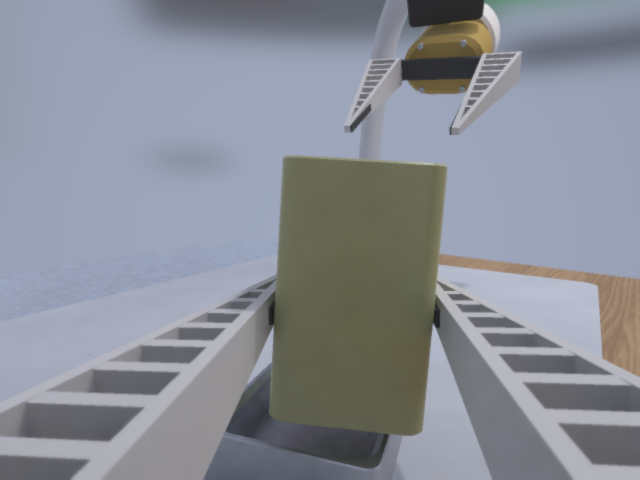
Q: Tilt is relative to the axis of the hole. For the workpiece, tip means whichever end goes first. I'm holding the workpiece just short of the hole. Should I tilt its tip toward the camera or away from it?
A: Away from the camera.
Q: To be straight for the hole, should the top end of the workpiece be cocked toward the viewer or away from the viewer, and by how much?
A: Toward the viewer, 3°
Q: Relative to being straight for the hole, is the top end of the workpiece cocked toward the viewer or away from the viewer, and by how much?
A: Away from the viewer, 3°
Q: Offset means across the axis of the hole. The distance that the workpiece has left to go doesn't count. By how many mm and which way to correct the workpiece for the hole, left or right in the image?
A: 8.5 mm left
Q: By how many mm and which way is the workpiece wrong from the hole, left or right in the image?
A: 8.5 mm right
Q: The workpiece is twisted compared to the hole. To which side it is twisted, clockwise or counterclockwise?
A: Counterclockwise
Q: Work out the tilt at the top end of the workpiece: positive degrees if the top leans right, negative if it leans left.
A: +3°
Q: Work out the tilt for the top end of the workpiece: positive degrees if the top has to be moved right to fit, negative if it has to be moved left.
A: -3°
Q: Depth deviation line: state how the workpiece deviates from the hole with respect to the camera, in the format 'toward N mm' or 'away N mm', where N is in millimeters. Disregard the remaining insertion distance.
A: toward 3.1 mm
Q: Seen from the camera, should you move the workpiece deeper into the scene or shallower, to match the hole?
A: Deeper
